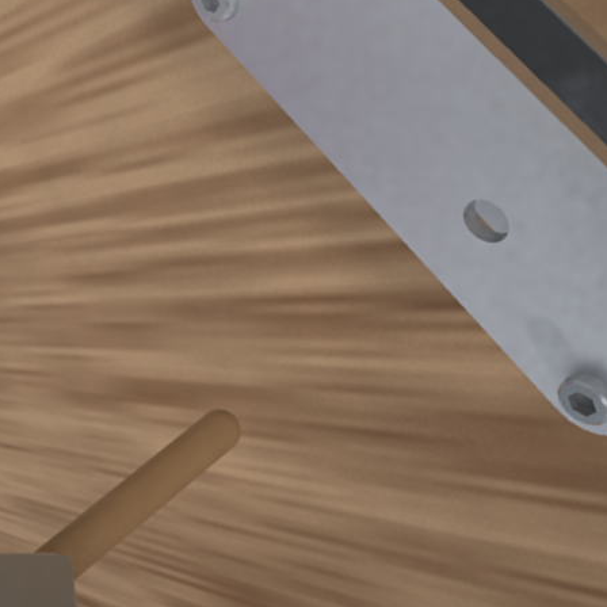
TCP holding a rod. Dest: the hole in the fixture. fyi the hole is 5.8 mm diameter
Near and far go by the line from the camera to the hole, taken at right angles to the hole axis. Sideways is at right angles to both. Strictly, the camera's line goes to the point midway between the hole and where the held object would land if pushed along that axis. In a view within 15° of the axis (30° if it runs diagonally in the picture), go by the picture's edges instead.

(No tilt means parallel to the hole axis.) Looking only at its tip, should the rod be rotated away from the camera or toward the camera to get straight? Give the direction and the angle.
Away from the camera, 2.4°

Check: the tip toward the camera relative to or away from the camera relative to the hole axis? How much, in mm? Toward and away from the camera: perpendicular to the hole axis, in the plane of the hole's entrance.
Away, 3.2 mm

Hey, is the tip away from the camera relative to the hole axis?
Yes
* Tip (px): (233, 419)
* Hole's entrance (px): (485, 221)
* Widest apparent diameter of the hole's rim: 51 px
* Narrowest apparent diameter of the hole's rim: 37 px
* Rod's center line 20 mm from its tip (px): (92, 534)
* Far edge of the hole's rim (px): (471, 232)

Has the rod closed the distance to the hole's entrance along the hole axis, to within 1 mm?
No
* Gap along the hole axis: 43.9 mm
